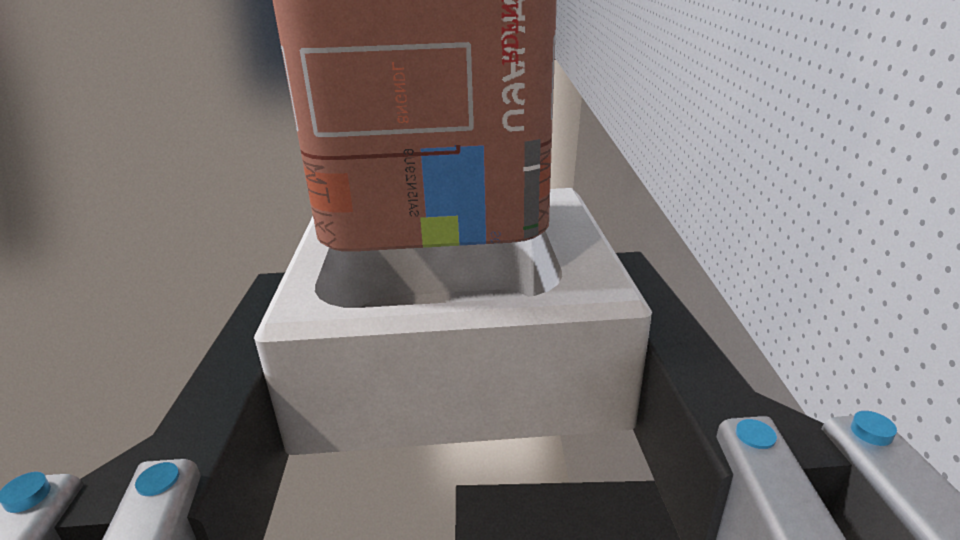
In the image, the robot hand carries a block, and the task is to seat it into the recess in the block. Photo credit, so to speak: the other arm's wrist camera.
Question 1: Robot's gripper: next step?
It's lined up and straight, so push it straight in.

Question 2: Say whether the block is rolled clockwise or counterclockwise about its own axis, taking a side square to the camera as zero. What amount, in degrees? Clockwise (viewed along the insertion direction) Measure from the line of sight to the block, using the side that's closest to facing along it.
Clockwise, 2°

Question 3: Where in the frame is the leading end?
[434, 204]

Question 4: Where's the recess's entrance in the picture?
[439, 244]

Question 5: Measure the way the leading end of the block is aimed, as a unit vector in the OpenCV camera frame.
[0.03, 0.88, 0.48]

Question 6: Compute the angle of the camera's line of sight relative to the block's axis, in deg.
68°

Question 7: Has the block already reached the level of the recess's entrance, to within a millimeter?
No

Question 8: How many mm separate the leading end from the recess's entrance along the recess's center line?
8.4 mm

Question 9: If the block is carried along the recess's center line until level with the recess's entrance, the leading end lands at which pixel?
[437, 245]
